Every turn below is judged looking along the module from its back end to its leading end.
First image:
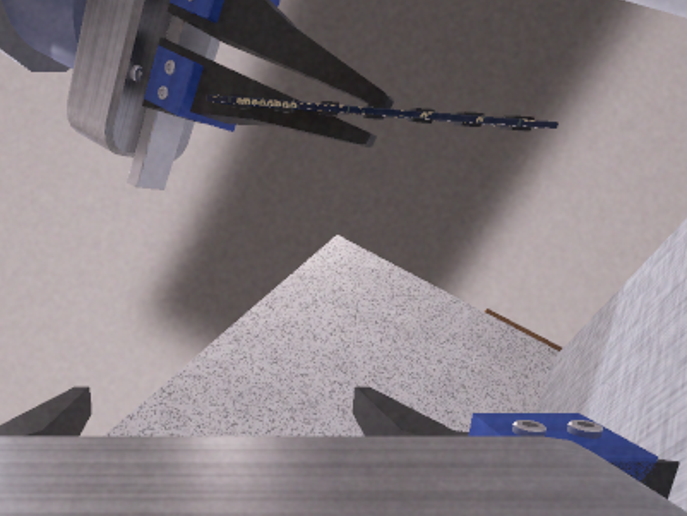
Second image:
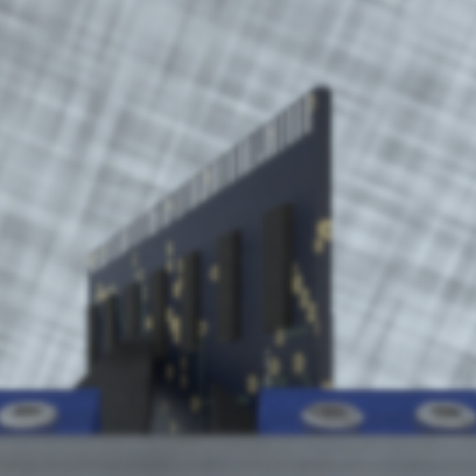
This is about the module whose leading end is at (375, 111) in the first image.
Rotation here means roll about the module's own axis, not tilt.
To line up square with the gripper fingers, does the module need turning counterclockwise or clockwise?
Counterclockwise
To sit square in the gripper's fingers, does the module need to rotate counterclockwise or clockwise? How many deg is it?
17° counterclockwise
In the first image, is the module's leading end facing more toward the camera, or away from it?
Toward
